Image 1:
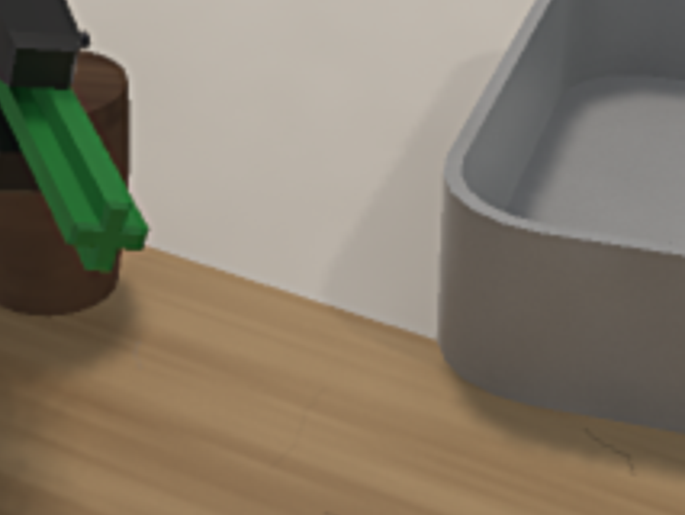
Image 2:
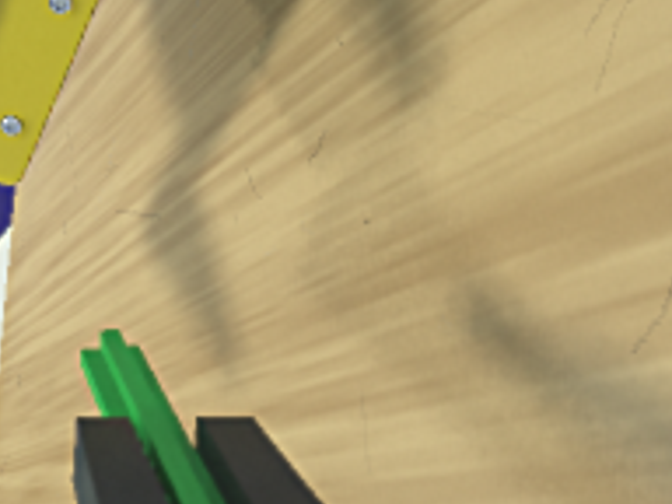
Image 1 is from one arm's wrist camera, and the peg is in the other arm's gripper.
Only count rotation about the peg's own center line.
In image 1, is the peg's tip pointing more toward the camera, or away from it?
Toward
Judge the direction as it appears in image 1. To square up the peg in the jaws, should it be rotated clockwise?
No
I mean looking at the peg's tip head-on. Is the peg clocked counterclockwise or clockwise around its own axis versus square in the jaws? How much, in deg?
5 degrees clockwise
